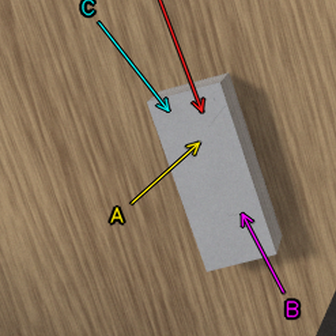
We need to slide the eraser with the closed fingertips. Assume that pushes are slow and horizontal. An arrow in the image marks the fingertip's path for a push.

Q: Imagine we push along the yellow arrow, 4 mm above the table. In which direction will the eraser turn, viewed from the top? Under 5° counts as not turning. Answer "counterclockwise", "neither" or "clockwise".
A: clockwise
